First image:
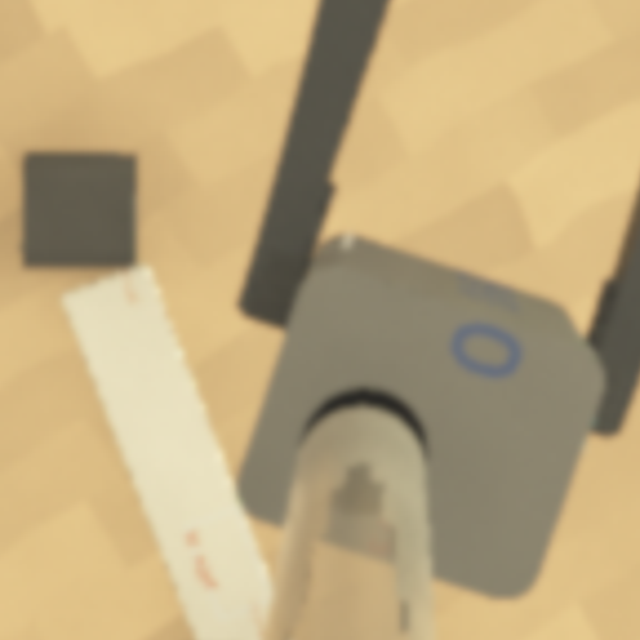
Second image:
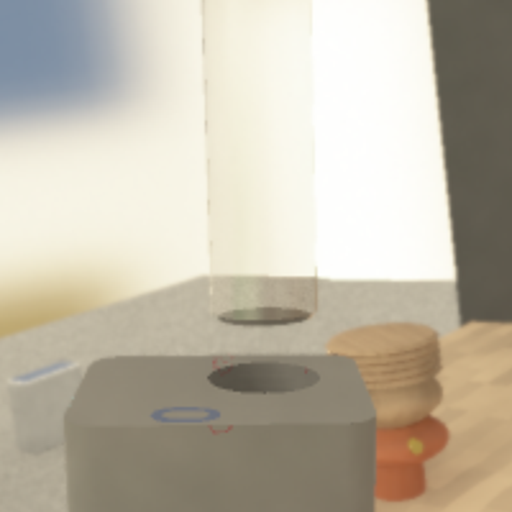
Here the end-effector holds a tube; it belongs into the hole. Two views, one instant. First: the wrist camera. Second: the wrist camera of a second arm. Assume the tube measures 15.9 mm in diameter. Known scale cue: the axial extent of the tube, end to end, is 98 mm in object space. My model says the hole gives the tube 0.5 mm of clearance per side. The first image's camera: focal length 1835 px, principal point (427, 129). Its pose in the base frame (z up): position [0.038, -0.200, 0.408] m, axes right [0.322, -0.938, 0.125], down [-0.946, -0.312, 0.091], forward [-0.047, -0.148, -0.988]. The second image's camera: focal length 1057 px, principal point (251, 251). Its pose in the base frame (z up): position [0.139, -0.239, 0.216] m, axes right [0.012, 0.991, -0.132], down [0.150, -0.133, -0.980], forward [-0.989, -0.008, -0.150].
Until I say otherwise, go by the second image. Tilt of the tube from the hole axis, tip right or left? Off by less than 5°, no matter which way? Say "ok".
ok

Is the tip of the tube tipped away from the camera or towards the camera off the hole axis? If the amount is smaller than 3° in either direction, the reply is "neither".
neither

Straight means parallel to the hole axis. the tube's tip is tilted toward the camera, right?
yes

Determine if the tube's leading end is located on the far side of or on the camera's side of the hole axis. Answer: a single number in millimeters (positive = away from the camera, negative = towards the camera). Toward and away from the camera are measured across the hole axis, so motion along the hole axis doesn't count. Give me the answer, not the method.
0.1
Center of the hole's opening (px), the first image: (364, 451)
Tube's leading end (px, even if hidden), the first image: (360, 467)
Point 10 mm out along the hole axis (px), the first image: (362, 468)
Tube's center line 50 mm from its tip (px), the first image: (352, 598)
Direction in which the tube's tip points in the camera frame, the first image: [-0.02, -0.07, 1.00]
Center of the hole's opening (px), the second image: (263, 377)
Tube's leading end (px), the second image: (264, 316)
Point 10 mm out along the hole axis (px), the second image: (263, 312)
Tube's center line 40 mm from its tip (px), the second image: (257, 43)
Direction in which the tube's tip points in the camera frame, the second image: [0.03, 0.99, 0.13]
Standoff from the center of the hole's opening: 9.3 mm
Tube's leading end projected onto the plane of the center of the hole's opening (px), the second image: (264, 376)
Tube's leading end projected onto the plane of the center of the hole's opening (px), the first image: (362, 451)

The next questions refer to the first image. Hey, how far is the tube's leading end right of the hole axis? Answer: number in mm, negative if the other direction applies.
-0.2
